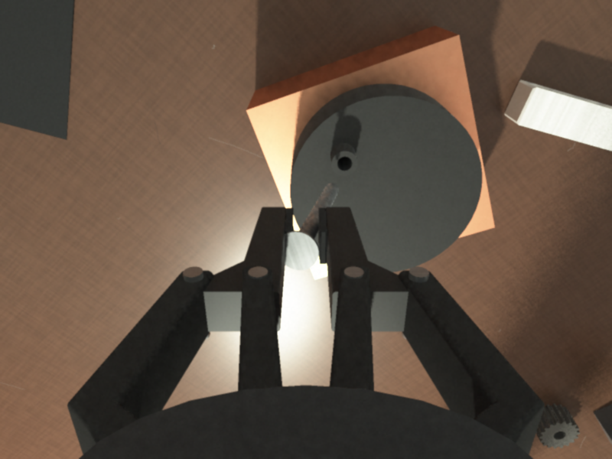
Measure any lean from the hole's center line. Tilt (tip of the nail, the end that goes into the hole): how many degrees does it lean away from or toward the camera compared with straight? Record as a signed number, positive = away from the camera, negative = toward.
7°
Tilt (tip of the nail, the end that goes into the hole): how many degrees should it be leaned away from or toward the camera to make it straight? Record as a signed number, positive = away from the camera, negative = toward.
-7°
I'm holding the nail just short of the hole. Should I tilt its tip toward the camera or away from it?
Toward the camera.
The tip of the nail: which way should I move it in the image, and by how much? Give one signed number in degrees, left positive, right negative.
11°
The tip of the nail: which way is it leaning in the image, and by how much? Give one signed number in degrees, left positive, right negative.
-11°
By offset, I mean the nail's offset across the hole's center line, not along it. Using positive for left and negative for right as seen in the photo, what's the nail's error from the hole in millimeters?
+5.2 mm
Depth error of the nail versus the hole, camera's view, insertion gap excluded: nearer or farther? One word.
farther
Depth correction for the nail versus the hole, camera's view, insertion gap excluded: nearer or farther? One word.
nearer
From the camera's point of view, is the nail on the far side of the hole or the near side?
The far side
